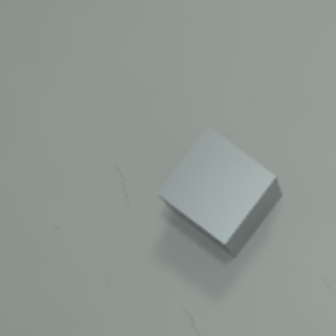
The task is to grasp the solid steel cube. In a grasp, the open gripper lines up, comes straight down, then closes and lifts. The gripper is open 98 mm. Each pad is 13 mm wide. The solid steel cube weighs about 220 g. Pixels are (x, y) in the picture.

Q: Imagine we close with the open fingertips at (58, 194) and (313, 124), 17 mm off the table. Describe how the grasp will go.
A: It slips out as the fingers close.
